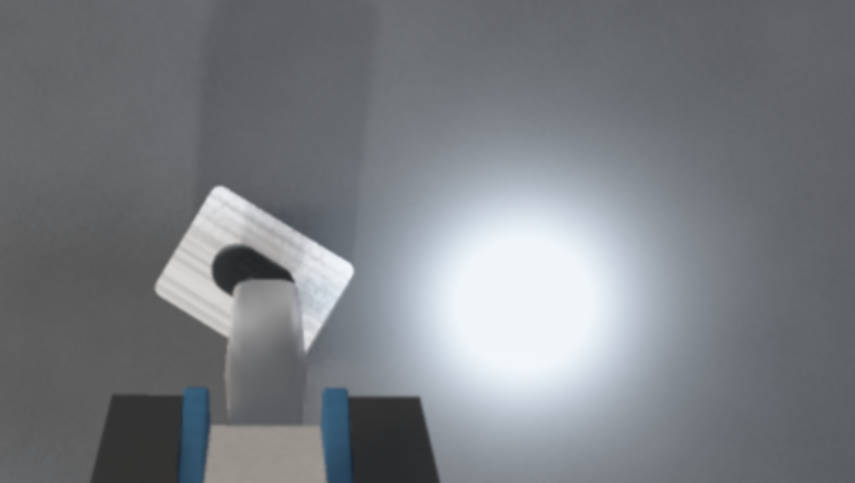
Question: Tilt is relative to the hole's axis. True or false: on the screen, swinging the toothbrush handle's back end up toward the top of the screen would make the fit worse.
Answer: False
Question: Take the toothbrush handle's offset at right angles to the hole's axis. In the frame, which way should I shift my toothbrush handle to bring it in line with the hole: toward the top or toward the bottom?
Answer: top
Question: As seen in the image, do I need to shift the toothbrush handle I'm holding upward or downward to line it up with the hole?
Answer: upward
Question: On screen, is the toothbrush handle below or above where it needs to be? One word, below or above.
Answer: below
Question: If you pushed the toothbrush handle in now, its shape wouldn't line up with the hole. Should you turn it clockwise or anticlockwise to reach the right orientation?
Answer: Turn it clockwise.
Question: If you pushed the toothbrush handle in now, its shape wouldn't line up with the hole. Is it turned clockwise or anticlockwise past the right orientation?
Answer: It's turned anticlockwise past it.
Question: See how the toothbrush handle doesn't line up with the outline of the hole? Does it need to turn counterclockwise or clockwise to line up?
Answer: clockwise
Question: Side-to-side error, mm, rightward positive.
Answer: 2 mm
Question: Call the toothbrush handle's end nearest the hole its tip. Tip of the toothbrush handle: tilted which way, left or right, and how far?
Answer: 3° to the left
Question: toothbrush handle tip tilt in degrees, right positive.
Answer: -3
